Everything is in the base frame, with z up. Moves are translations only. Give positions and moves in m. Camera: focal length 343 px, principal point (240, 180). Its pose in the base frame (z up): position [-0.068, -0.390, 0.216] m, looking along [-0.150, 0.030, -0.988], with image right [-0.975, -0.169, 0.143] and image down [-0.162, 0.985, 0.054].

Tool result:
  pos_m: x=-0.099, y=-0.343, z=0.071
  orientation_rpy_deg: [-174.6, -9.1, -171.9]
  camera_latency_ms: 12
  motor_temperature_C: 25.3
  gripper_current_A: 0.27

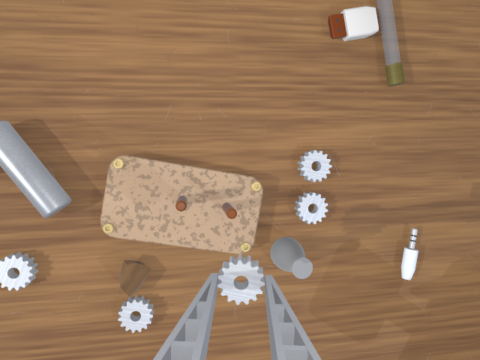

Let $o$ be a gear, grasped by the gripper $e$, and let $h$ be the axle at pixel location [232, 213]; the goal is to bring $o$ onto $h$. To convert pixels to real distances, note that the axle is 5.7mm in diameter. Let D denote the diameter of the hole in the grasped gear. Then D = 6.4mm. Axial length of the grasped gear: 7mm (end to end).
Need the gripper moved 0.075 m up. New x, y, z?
x=-0.099, y=-0.343, z=0.146
